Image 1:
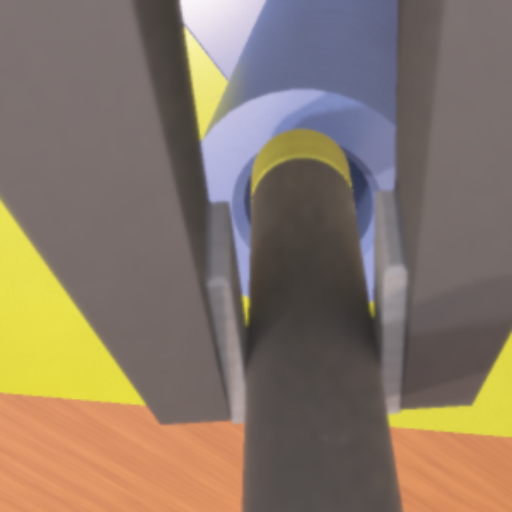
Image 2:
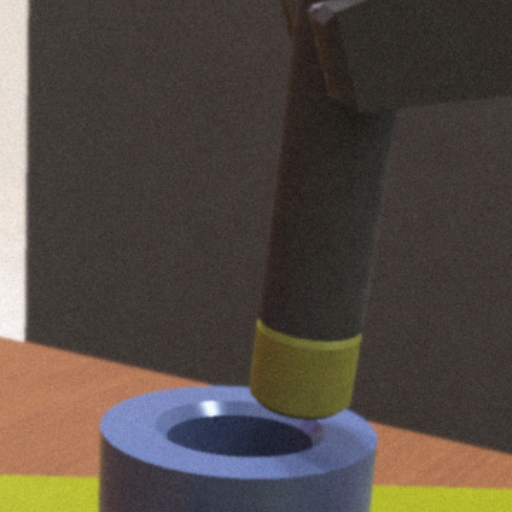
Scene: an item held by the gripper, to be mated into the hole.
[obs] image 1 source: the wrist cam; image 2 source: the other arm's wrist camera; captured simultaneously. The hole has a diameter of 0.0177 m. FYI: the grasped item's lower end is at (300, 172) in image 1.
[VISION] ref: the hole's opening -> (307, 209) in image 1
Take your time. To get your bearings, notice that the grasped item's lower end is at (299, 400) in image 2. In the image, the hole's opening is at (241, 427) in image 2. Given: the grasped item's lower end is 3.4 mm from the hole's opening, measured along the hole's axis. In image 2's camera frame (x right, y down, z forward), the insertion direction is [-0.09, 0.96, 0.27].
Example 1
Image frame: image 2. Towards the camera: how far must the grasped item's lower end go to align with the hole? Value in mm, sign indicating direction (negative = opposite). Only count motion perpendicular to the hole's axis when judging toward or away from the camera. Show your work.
Image 2: leading end at (299, 400), hole at (241, 427)
Image 1: leading end at (300, 172), hole at (307, 209)
Let g be the gap along the axis, d the offset away from image 2's camera, and s the offset to the right in image 2
s ≈ 6.8 mm
In image 2 it looks 3.6 mm out along the axis: 0.94 g + 0.33 d - 0.01 s = 3.6
In image 1 it looks -1.9 mm across the axis (right is positive): -1.0 d - 0.08 s = -1.9
Solving: g = 3.4 mm, d = 1.4 mm
Answer: 1.4
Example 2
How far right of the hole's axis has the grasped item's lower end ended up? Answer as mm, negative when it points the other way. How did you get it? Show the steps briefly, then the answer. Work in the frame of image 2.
Leading end at (299, 400), hole at (241, 427)
Gap along the axis ≈ 3.4 mm
Pushed straight in, it lands at (296, 427)
Its miss has a component of 55.7 px right
Scale that way ≈ 8.21 px/mm
Offset = 55.7 / 8.21 = 6.8 mm
Answer: 6.8
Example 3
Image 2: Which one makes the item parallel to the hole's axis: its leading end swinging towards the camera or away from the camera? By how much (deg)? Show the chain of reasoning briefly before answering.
If it were straight, the item would be seen about 72° from end-on
It's seen about 65° from end-on
Its tail end leans 72 - 65 = 7° towards the camera, so its leading end points away from the camera
Answer: 7° towards
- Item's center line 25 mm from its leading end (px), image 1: (306, 261)
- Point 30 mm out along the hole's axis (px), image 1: (279, 329)
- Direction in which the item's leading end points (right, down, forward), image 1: [-0.02, -0.57, 0.82]
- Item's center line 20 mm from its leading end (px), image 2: (321, 244)
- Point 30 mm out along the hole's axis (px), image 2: (257, 178)
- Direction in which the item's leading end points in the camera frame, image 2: [-0.15, 0.91, 0.38]
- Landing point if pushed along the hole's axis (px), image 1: (303, 161)
